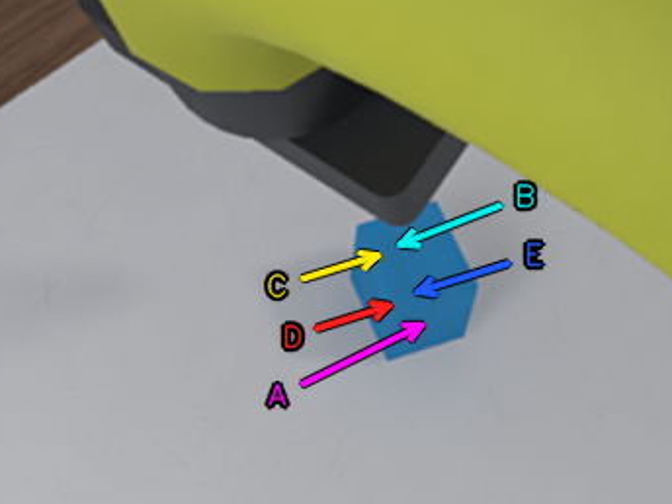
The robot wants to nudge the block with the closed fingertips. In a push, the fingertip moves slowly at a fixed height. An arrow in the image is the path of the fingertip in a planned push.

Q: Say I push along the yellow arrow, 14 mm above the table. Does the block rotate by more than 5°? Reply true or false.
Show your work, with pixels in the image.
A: The push goes from [303, 278] to [377, 255].
In the image, it goes mostly right.
The center of mass is at [411, 282]. Projected to the push's height, it's at [410, 290].
The push's line passes above the center of mass.
Pushing right, above the center of mass, turns it clockwise.
Answer: true
